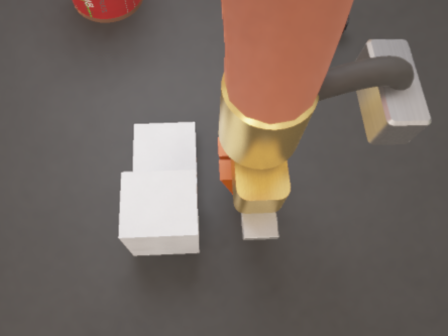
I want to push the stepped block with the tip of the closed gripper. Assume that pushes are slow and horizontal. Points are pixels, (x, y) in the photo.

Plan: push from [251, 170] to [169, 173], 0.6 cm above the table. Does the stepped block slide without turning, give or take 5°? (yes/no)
no
